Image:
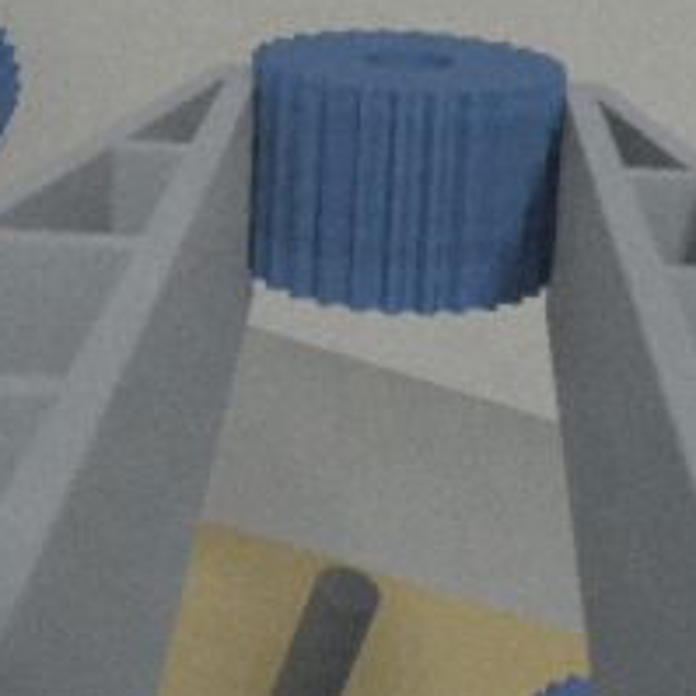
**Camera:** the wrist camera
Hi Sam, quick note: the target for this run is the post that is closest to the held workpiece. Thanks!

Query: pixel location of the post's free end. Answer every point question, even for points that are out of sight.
[348, 589]
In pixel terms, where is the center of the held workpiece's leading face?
[398, 267]
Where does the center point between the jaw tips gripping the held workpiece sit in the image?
[405, 189]
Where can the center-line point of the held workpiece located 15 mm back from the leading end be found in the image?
[409, 64]
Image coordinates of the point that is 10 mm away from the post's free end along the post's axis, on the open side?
[388, 491]
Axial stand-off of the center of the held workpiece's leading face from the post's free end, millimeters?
31.7 mm
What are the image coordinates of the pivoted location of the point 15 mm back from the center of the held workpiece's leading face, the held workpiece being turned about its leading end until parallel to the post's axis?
[467, 90]
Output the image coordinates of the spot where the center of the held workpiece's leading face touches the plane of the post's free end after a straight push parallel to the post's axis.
[269, 601]
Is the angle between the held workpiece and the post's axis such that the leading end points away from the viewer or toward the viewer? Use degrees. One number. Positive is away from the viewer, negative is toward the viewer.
-11
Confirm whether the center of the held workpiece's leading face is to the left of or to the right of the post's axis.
left
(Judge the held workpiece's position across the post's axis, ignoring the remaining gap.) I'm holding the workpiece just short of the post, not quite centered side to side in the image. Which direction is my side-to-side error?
Leftward.
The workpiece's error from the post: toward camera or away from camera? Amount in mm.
Toward camera, 5.3 mm.
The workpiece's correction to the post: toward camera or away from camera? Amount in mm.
Away from camera, 5.3 mm.
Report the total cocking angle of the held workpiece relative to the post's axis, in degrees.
20 degrees
